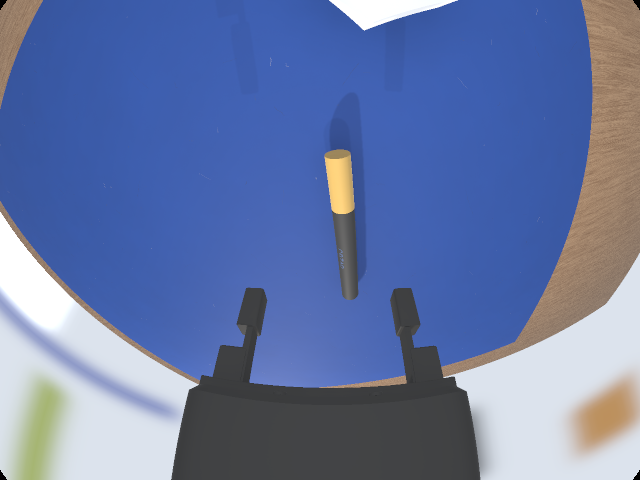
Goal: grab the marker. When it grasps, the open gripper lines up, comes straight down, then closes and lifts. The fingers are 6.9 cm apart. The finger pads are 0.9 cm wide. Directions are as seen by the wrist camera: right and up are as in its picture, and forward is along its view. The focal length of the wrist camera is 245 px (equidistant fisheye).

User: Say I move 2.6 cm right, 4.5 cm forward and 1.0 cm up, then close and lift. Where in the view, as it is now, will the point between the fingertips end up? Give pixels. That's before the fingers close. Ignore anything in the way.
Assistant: [362, 267]

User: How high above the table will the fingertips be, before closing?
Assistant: 3.2 cm

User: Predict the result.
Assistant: The fingers miss it, and close on air.
